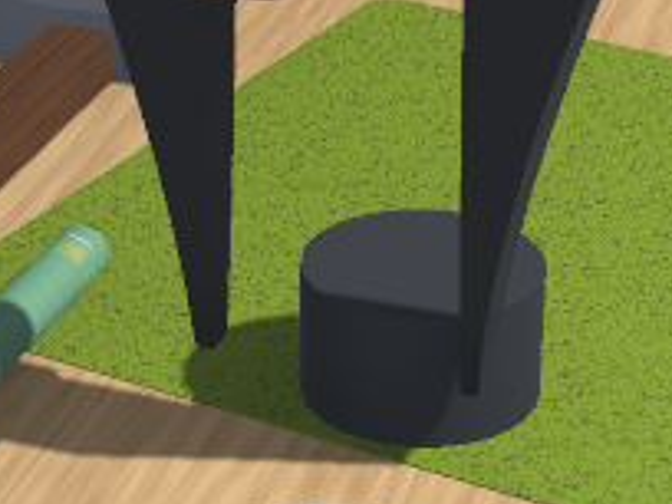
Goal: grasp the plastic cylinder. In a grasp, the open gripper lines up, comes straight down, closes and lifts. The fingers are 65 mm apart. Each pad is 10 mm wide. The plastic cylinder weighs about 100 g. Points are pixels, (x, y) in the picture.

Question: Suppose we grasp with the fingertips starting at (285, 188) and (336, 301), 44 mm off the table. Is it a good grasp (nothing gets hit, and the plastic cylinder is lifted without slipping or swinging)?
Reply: No.
